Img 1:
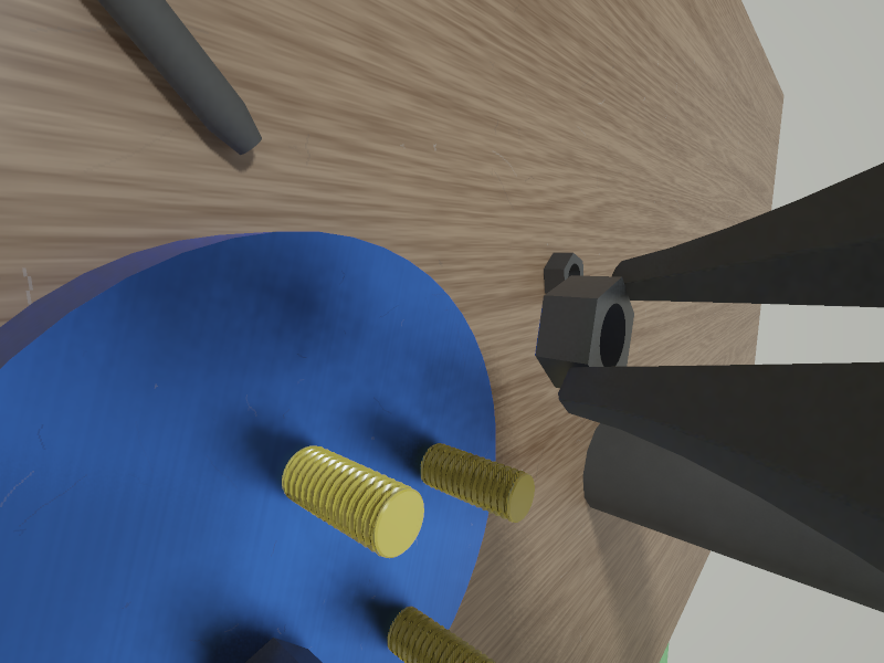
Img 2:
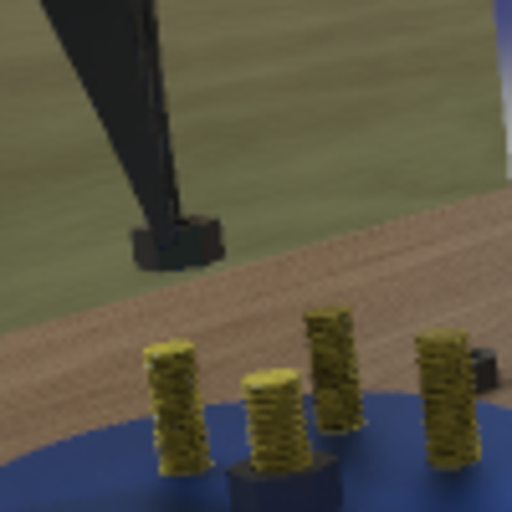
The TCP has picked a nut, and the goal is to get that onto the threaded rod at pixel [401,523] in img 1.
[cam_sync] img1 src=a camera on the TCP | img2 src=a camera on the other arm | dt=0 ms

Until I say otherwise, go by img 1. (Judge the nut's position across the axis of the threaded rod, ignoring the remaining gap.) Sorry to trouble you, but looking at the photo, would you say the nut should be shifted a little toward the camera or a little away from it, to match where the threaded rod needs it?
toward

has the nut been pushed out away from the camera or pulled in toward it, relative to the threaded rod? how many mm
pushed out away from the camera, 19 mm

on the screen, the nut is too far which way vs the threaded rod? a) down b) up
b

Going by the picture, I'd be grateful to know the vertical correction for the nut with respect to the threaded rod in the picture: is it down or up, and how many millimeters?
Down, 41 mm

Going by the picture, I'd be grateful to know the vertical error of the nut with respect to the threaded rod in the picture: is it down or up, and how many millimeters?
Up, 41 mm
